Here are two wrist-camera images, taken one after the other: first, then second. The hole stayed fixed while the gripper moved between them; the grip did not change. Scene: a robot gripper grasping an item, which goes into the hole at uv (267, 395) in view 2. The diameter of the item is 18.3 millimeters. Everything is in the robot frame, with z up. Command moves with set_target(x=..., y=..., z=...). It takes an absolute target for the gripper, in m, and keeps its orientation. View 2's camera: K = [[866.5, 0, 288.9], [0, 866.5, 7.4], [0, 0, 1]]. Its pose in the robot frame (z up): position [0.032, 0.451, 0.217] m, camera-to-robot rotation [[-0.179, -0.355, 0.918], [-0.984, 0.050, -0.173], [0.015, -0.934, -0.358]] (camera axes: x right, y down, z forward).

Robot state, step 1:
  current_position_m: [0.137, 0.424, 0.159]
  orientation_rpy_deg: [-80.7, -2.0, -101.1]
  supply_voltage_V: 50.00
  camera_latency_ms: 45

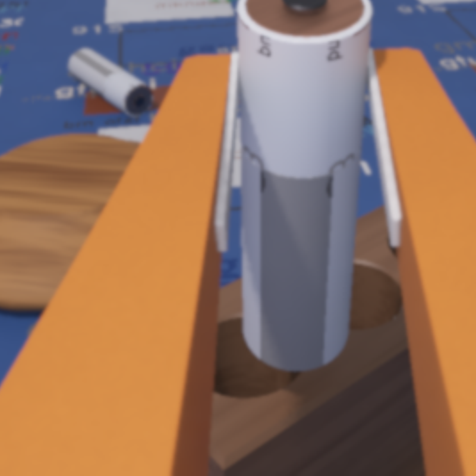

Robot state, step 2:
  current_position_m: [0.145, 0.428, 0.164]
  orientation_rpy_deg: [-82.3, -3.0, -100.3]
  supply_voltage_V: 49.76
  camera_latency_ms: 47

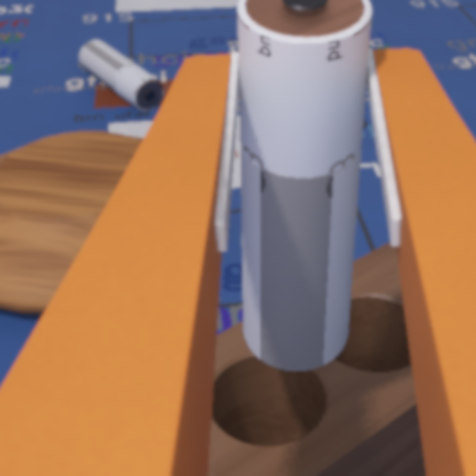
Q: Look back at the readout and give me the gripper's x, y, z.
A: [0.145, 0.428, 0.164]
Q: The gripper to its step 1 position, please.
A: set_target(x=0.137, y=0.424, z=0.159)
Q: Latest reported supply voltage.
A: 49.76 V
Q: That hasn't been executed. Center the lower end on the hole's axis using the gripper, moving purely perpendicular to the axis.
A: set_target(x=0.145, y=0.433, z=0.164)
